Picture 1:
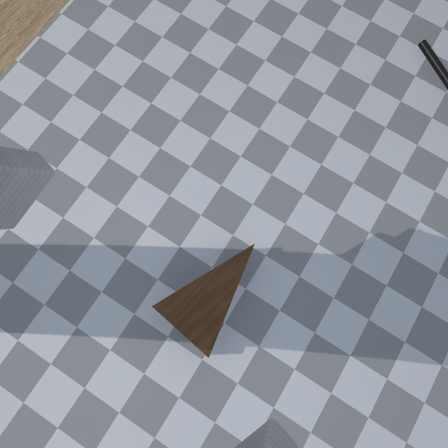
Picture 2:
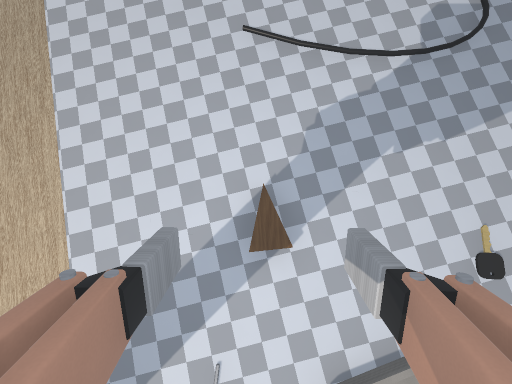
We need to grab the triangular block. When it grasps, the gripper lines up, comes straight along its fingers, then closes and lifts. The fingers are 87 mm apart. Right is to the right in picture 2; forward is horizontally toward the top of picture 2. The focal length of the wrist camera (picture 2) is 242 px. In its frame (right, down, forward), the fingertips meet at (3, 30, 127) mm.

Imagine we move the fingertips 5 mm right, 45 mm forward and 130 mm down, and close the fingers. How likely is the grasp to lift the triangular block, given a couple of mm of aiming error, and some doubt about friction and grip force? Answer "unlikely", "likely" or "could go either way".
likely

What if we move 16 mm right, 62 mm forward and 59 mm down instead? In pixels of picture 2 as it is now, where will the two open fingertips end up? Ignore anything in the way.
(228, 168) and (335, 167)

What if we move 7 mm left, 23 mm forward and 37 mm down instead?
(189, 212) and (314, 212)

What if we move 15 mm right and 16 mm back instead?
(207, 279) and (378, 281)

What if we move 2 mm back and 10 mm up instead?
(172, 252) and (352, 253)
